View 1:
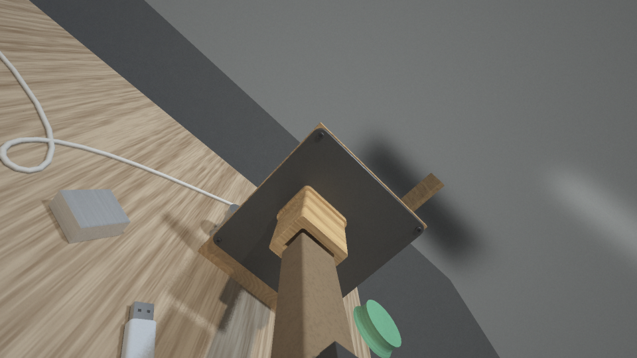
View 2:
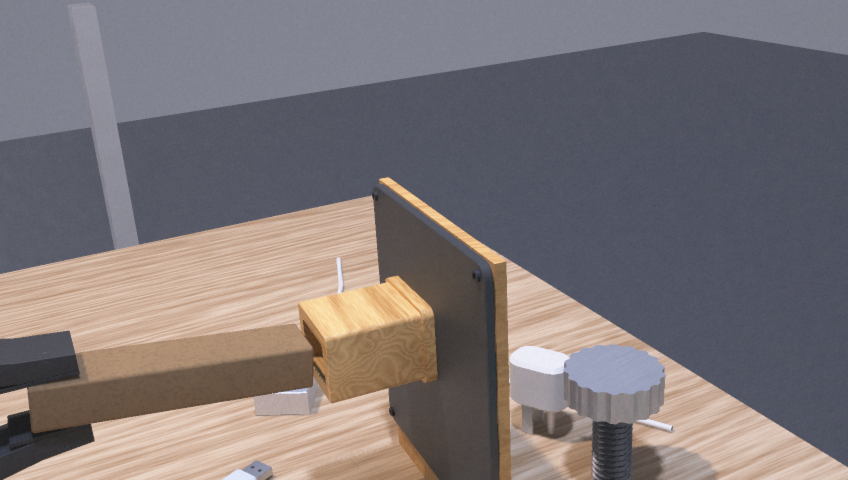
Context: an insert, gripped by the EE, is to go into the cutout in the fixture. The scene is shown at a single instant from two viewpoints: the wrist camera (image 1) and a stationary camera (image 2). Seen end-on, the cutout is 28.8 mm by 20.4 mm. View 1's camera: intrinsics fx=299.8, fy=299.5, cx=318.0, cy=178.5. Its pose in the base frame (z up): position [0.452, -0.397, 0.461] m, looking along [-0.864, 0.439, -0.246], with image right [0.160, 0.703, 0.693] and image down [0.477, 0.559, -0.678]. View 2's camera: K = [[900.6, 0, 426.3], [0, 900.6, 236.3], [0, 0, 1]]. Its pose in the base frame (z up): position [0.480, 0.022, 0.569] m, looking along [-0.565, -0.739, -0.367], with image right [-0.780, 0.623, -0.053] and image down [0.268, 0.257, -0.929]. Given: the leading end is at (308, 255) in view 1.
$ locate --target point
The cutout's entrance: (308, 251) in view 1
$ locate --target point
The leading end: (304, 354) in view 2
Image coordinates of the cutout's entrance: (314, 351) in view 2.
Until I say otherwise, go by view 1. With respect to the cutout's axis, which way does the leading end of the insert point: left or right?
Left
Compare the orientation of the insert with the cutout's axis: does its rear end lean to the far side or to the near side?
Near side
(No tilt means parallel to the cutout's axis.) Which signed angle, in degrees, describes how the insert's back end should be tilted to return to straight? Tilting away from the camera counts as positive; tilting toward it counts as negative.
+4.6°
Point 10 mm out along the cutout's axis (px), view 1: (307, 260)
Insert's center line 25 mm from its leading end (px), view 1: (309, 278)
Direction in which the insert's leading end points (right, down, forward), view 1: [-0.06, -0.25, 0.97]
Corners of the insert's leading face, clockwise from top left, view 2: (295, 324), (313, 348), (313, 385), (295, 360)
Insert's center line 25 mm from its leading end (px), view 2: (248, 362)
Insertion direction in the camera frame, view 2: [0.91, -0.19, 0.36]
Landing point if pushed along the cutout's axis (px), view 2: (314, 351)
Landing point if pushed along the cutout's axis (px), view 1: (308, 251)
